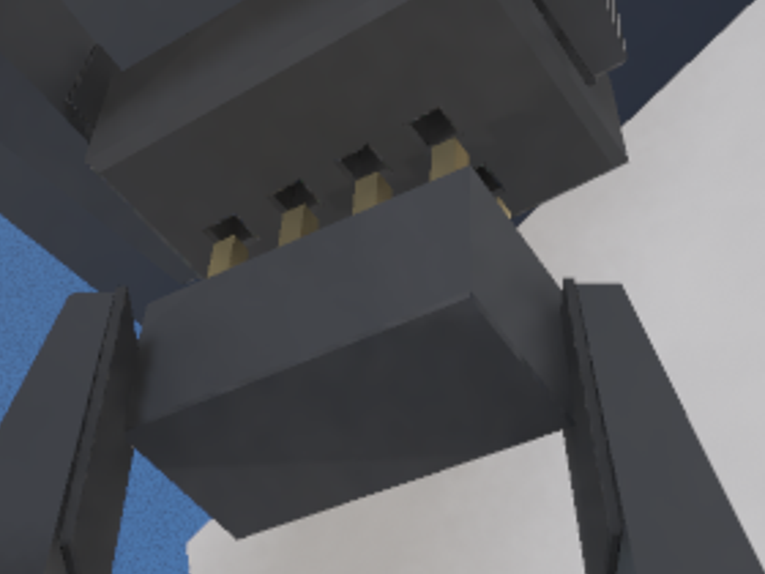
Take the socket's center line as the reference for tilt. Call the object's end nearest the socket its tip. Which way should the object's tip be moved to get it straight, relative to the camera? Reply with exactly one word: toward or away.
away

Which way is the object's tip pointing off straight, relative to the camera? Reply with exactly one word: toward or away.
toward

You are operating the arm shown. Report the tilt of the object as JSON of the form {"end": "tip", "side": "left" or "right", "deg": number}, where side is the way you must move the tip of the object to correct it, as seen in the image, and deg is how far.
{"end": "tip", "side": "left", "deg": 1.9}

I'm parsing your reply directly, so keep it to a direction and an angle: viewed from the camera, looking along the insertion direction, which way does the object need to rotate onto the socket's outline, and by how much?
counterclockwise 1.6°

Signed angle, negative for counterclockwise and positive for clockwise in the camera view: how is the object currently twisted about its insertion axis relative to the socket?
1.6°

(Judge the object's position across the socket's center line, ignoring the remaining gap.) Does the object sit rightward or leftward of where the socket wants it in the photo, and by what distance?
Rightward, 0.8 mm

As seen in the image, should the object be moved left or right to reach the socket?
Left

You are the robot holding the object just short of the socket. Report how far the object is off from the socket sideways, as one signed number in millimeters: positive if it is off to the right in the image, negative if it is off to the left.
+0.8 mm

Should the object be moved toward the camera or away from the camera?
away from the camera

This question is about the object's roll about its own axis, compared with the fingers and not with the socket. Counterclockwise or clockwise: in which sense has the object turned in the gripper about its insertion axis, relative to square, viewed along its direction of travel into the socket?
Counterclockwise
